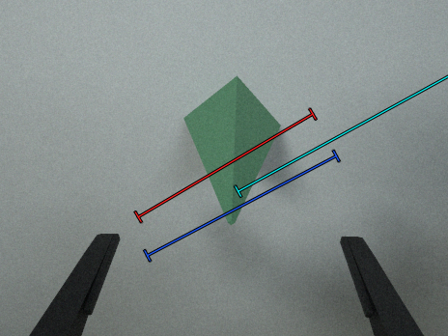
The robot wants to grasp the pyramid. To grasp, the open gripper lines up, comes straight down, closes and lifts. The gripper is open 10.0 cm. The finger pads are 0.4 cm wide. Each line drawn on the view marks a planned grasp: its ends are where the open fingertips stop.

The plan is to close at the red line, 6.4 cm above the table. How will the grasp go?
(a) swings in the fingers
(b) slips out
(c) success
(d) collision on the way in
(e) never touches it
e
